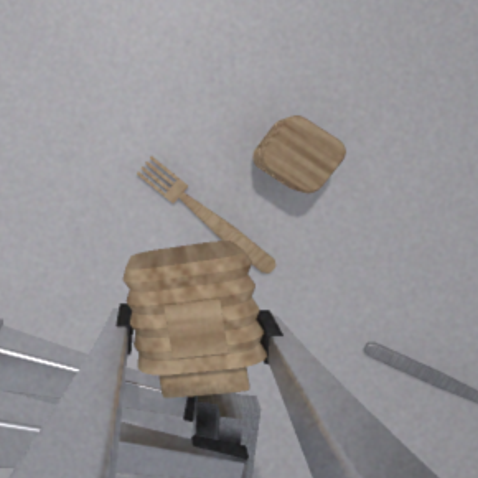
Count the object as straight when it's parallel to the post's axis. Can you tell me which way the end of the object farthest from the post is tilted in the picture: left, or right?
Left
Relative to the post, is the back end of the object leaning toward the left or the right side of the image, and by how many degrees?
Toward the left side, 14 degrees
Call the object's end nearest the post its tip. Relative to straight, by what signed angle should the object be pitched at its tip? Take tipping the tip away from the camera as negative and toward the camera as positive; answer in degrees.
-8°
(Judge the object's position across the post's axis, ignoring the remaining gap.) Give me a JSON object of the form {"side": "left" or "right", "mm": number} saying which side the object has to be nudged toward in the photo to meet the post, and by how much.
{"side": "right", "mm": 9.2}
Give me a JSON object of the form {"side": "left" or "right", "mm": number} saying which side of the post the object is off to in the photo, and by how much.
{"side": "left", "mm": 9.2}
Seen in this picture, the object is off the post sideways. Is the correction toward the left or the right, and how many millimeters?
Toward the right, 9.2 mm
